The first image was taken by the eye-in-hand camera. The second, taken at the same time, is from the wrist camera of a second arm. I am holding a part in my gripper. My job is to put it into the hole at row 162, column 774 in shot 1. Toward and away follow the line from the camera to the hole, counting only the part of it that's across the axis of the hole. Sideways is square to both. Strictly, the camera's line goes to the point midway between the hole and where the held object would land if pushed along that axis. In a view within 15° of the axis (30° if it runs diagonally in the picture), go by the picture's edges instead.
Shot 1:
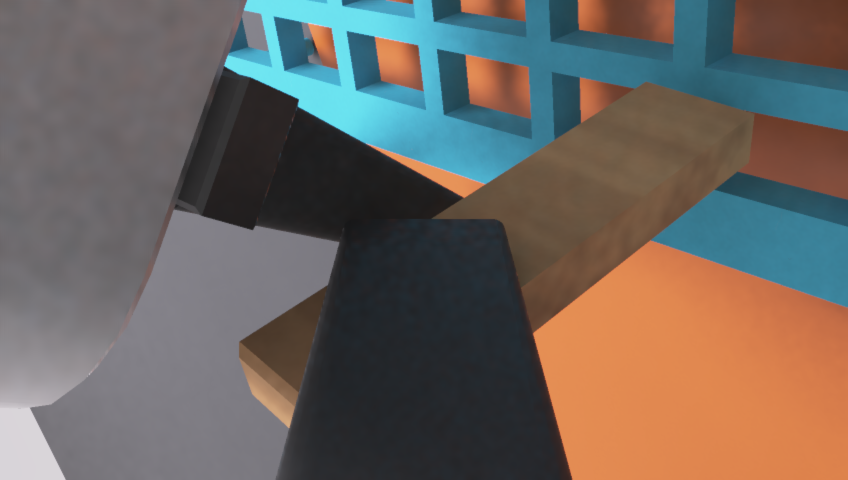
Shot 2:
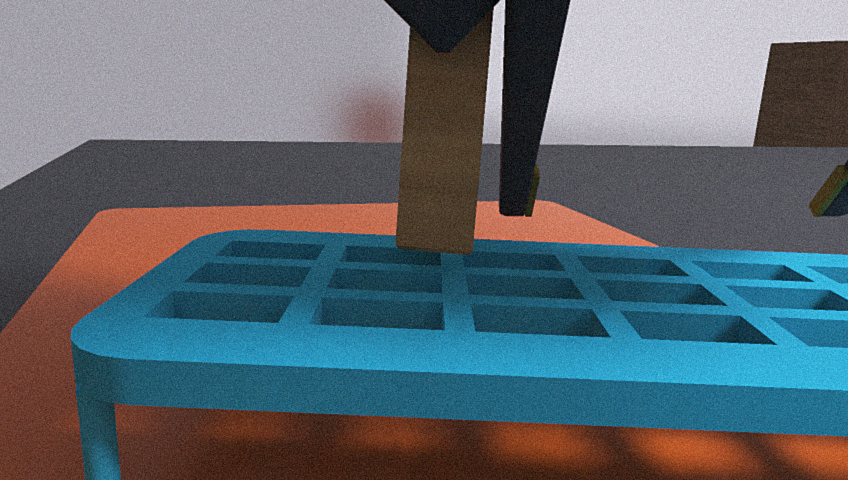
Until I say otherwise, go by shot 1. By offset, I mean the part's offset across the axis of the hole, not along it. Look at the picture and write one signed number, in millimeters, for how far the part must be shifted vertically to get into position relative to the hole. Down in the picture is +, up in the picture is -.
+10.6 mm

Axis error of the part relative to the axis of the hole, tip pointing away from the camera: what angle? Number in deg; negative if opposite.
-5.1

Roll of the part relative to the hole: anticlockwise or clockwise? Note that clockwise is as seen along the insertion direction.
clockwise

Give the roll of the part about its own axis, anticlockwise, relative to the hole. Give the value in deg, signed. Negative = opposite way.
-4.7

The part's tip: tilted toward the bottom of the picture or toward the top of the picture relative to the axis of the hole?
up

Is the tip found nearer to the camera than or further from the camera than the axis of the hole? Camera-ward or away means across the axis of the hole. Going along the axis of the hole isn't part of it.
further

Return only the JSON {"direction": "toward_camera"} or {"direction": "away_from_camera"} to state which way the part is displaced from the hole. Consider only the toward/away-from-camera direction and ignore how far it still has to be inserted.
{"direction": "away_from_camera"}
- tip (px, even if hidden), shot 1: (700, 118)
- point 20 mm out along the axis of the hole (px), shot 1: (692, 220)
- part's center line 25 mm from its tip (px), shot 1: (582, 201)
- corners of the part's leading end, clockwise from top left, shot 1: (655, 86), (751, 115), (747, 151), (654, 120)
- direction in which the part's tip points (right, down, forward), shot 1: [0.73, -0.48, 0.48]
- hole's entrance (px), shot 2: (391, 255)
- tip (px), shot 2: (434, 250)
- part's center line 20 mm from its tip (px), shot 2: (441, 157)
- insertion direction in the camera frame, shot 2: [-0.04, 0.97, 0.25]
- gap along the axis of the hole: 3.2 mm
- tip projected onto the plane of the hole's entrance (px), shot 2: (434, 264)
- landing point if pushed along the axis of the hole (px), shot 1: (712, 110)

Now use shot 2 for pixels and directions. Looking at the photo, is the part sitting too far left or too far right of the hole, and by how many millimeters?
Too far right, 9.5 mm

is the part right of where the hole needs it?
yes
